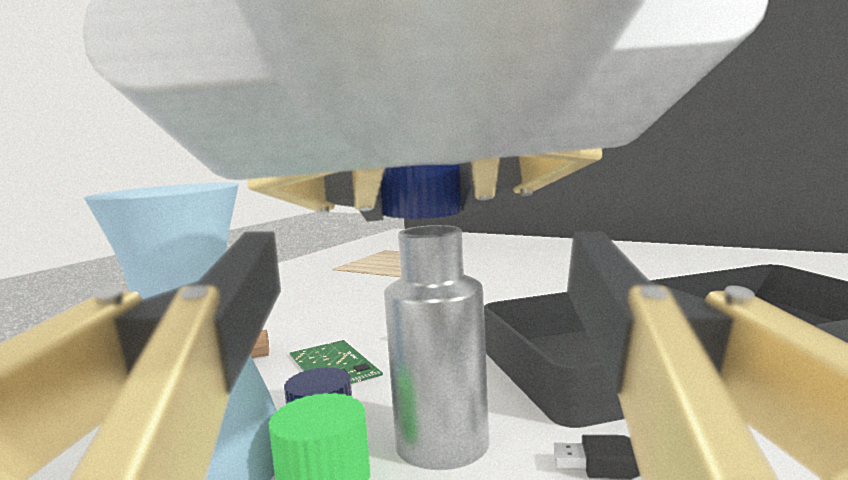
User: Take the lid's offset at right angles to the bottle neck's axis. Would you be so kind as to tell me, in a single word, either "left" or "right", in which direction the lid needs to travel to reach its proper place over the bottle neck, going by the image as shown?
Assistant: right
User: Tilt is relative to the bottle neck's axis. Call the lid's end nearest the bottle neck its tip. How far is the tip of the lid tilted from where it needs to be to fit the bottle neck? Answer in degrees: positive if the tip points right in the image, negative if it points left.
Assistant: -2°
